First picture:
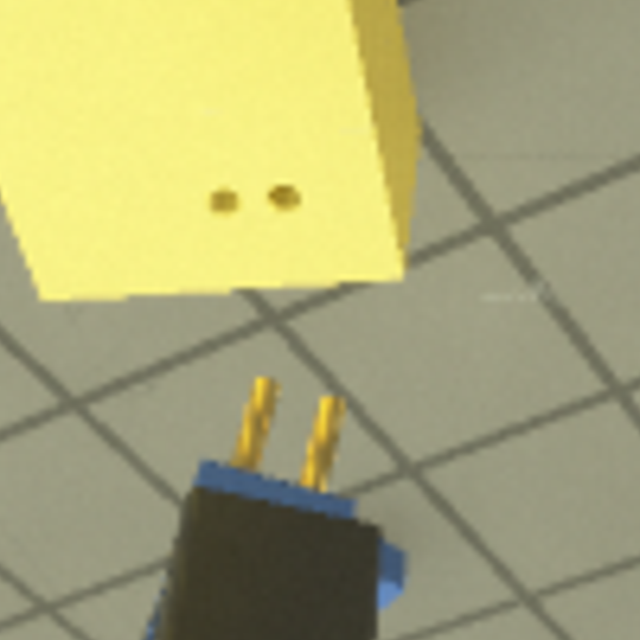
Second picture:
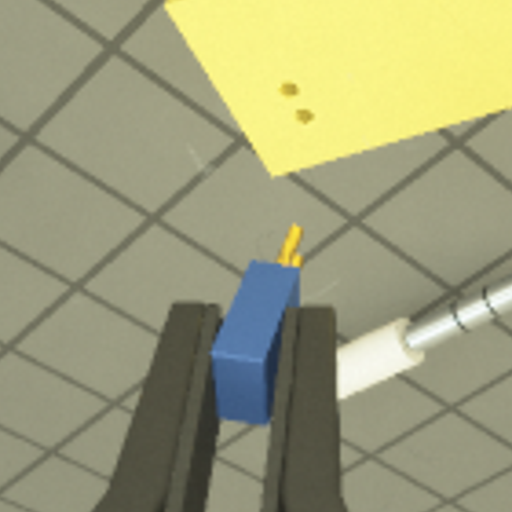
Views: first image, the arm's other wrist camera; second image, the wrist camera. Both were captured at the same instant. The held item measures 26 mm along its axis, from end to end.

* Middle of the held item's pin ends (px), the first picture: (300, 395)
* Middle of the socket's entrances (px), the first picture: (254, 201)
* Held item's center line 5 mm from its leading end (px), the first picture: (286, 448)
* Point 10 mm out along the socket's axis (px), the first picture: (237, 280)
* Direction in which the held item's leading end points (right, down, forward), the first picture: [0.10, -0.75, 0.65]
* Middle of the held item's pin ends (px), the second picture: (296, 246)
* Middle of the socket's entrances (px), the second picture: (296, 104)
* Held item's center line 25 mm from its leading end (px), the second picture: (241, 387)
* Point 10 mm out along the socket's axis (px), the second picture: (288, 146)
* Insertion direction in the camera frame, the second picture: [0.01, -0.65, 0.76]
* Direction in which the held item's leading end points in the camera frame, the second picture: [0.14, -0.59, 0.80]
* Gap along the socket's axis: 23.3 mm
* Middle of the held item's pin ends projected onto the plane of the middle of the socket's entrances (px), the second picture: (315, 138)
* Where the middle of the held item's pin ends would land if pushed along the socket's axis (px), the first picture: (333, 198)
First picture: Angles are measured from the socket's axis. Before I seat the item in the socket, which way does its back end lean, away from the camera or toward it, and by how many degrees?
Away from the camera, by 7.2 degrees.
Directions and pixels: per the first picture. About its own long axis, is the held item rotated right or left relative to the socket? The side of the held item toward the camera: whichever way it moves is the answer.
Right
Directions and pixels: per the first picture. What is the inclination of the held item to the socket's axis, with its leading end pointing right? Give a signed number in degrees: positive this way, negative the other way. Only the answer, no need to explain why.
+4.0
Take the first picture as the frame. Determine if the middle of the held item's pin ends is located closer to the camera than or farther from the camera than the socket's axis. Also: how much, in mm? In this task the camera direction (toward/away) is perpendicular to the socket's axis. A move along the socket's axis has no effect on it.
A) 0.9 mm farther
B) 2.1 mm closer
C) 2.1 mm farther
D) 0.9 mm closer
B
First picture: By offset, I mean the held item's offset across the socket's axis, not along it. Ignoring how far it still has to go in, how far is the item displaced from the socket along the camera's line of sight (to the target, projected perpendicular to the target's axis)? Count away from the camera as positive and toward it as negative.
-2.1 mm
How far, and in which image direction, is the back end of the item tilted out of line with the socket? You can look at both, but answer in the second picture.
7.9° to the left
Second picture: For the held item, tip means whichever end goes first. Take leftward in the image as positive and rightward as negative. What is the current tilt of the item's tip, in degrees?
-7.9°
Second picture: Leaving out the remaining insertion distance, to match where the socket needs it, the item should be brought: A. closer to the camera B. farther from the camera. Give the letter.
A
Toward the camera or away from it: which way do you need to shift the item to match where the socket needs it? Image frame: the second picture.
Toward
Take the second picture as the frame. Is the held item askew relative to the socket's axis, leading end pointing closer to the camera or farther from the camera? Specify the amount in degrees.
Farther, 2.1°
